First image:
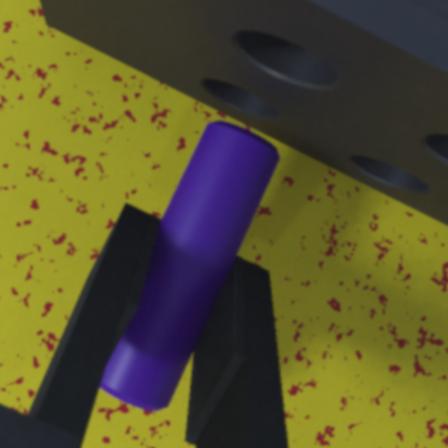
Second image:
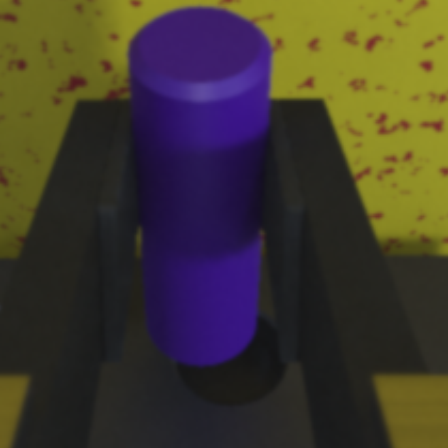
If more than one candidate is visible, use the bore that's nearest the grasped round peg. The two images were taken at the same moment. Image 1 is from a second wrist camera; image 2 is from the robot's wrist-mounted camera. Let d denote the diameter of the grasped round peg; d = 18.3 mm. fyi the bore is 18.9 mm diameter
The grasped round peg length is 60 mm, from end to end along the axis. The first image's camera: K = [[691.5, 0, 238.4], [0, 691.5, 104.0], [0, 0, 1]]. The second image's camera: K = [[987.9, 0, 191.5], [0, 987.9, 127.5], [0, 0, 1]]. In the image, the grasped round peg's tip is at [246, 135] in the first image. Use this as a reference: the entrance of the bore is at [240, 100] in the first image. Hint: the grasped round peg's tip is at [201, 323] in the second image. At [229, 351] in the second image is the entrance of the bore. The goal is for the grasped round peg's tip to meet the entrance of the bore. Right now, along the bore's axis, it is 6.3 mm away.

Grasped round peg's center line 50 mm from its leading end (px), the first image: [147, 348]
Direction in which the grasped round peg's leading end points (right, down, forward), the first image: [0.42, -0.88, 0.22]
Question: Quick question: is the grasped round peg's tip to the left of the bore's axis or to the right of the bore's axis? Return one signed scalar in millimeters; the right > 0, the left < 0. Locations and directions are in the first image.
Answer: 4.6
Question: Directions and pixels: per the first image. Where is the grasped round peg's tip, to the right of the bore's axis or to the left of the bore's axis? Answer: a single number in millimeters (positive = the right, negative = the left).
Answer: 4.6
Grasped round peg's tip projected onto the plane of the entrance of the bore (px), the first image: [257, 111]
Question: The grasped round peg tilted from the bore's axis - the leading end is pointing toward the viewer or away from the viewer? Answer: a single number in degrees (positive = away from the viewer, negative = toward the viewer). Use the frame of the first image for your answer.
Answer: -1
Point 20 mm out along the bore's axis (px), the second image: [232, 281]
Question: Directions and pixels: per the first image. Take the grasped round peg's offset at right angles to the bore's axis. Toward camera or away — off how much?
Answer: 2.2 mm away from the camera.
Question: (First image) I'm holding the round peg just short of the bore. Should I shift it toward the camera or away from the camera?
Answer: I should shift it toward the camera.
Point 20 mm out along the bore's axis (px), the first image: [202, 180]
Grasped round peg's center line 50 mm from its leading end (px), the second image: [200, 100]
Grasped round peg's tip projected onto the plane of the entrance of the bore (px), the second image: [201, 344]
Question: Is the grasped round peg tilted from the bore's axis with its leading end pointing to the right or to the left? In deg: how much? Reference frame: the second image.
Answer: 0 deg
